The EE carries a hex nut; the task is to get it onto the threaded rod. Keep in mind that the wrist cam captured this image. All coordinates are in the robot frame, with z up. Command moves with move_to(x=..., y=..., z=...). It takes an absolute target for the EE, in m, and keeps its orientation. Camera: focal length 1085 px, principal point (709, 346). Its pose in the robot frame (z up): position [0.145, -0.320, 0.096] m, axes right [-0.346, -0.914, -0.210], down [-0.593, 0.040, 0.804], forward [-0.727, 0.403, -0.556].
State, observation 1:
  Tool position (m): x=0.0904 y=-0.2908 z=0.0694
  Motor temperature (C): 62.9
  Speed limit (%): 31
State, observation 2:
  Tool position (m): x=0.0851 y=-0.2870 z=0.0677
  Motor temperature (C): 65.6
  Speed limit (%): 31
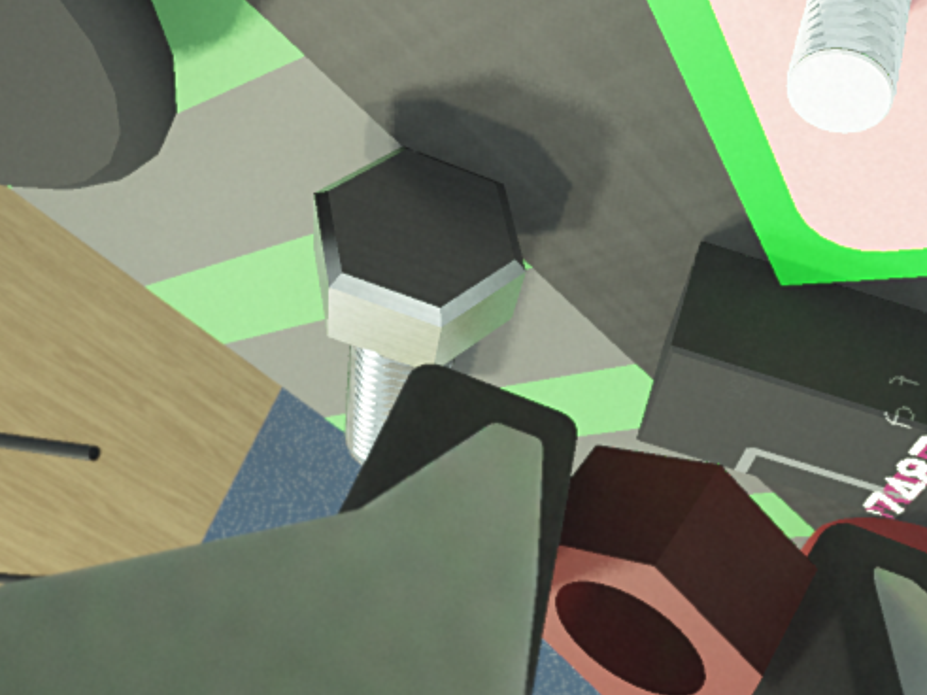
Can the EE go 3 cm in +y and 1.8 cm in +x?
move_to(x=0.1031, y=-0.2570, z=0.0677)
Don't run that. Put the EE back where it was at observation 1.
move_to(x=0.0904, y=-0.2908, z=0.0694)
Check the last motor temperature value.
65.6 C
